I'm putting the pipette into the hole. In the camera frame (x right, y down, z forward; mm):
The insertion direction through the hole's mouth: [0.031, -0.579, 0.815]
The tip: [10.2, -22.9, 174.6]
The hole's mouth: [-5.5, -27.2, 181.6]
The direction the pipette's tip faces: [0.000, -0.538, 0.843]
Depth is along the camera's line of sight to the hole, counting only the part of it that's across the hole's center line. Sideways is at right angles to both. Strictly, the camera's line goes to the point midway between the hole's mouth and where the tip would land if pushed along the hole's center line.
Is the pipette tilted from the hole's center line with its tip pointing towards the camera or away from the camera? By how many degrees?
Away, 3 deg

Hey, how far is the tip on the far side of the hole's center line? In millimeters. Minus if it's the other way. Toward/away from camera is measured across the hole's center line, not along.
-1.1

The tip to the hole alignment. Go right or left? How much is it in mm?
Left, 15.9 mm

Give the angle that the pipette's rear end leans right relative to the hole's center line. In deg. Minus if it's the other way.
2
